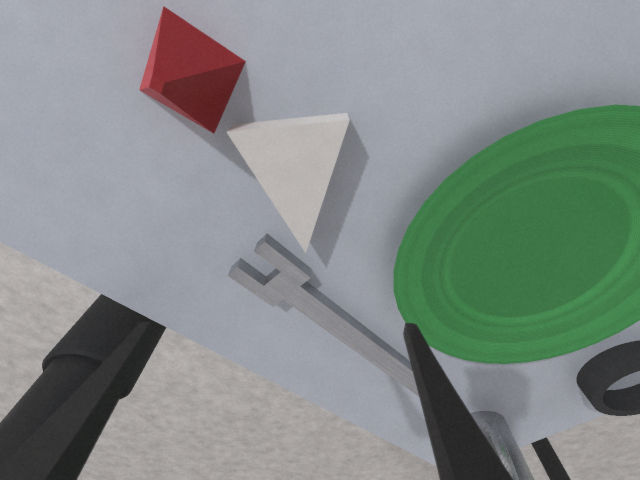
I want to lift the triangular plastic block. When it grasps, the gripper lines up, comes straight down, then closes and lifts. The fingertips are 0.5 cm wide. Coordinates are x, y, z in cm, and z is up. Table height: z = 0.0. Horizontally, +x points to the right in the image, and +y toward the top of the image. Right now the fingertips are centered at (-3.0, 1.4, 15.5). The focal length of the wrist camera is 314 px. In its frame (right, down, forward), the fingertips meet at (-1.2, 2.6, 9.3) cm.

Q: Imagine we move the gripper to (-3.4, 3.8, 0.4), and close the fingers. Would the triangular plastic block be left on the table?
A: Yes

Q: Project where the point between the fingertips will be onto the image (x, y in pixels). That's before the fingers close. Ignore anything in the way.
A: (298, 127)

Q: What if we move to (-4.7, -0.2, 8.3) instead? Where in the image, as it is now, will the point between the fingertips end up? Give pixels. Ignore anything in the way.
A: (264, 242)

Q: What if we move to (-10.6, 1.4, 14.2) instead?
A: (54, 295)

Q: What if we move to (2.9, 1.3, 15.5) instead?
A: (477, 332)

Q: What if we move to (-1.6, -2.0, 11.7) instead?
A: (325, 316)
